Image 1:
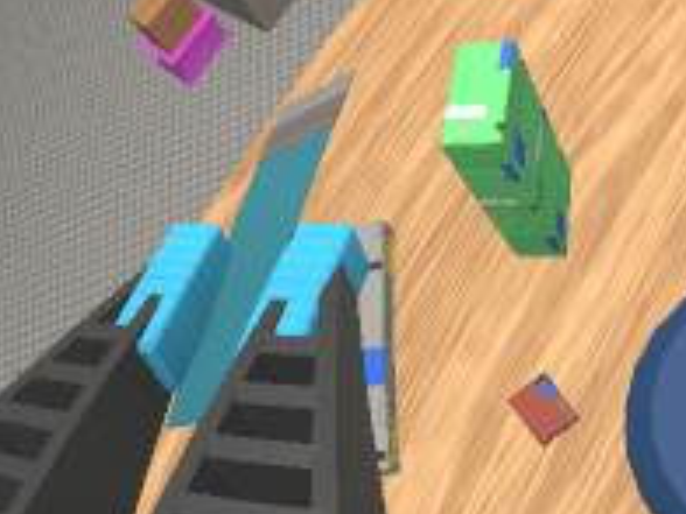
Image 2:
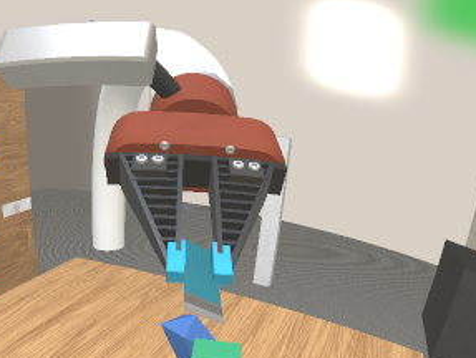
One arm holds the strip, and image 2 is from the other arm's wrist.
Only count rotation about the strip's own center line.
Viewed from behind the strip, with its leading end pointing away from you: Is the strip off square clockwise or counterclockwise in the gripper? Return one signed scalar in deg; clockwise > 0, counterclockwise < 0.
-23
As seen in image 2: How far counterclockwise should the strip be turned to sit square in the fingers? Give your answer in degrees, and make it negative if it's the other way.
23
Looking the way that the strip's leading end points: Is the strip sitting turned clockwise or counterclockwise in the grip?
counterclockwise
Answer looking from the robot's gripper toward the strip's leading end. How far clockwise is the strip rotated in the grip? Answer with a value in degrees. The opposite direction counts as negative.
-23
